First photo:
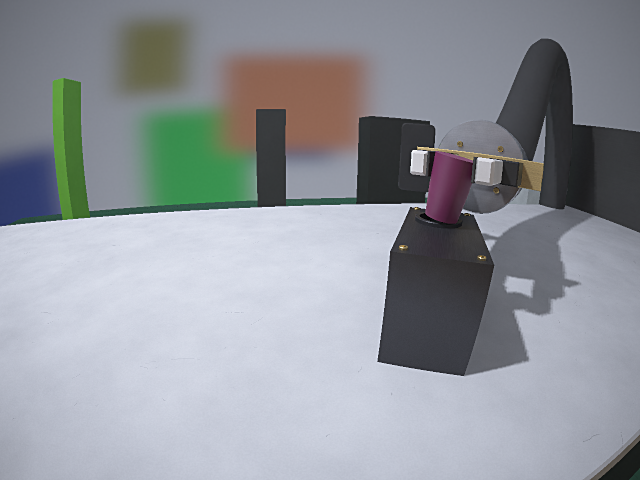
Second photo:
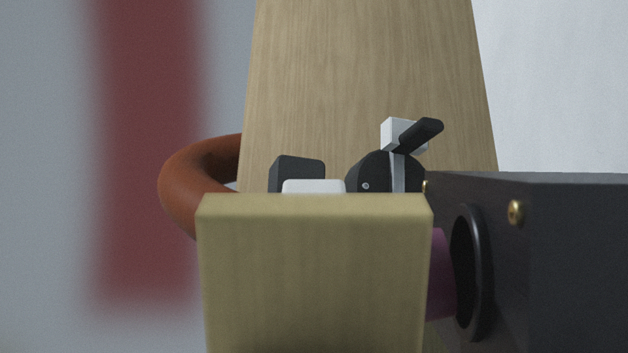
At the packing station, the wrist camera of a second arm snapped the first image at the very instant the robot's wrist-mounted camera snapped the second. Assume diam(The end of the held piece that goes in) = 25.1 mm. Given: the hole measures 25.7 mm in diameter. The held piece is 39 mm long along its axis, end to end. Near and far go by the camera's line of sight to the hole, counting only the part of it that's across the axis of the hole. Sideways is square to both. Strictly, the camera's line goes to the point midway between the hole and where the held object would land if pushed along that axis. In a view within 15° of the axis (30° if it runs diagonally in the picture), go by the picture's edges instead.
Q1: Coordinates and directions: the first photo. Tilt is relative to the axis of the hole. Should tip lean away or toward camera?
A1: toward
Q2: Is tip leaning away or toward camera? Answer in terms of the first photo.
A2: away
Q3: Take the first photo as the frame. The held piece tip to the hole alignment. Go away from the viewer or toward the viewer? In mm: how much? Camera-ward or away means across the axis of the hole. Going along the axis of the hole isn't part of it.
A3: 6.0 mm away
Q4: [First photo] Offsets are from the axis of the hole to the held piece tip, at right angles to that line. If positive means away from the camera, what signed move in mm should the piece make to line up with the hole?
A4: +6.0 mm
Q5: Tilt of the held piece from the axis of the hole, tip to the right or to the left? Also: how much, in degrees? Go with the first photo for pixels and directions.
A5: 9 degrees left
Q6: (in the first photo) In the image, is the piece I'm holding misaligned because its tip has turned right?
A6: No
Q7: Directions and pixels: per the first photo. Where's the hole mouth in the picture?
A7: (439, 217)
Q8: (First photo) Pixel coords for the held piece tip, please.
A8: (441, 217)
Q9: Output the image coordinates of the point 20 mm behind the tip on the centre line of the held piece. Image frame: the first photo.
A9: (449, 186)
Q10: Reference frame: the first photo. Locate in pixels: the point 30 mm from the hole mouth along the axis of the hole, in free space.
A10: (443, 171)
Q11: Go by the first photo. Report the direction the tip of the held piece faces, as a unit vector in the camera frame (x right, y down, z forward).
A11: [-0.15, 0.90, 0.41]
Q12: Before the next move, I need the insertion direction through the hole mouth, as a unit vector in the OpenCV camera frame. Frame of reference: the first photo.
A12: [-0.01, 0.95, 0.32]
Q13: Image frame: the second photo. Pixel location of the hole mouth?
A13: (461, 271)
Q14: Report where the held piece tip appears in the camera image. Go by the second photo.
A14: (447, 271)
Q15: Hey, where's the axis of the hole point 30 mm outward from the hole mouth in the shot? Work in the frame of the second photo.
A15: (330, 268)
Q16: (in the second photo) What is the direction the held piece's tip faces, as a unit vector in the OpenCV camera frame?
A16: [0.99, -0.15, -0.08]
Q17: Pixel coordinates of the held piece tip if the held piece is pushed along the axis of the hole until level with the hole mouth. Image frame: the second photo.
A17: (455, 271)
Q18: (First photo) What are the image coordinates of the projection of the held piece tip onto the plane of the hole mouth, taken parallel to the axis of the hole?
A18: (440, 219)
